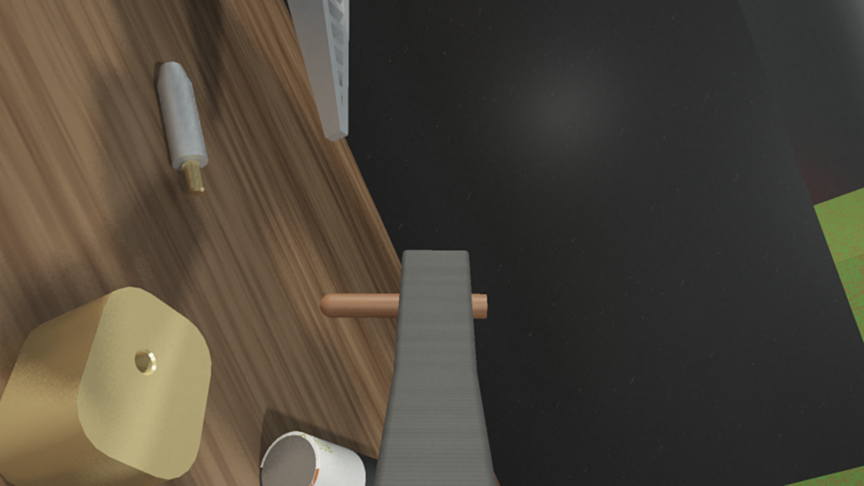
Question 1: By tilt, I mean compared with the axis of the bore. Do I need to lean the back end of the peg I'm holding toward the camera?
Yes.
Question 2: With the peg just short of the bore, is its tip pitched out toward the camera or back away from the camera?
Out toward the camera
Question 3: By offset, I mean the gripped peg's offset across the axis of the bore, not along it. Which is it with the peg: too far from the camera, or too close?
Too close to the camera, 3.9 mm.
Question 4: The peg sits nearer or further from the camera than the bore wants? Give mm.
Nearer, 3.9 mm.
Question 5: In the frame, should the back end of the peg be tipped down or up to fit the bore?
up
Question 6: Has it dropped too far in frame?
Yes
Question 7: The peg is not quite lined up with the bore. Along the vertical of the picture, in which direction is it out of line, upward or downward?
Downward
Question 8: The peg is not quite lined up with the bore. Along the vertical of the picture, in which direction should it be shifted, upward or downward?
Upward
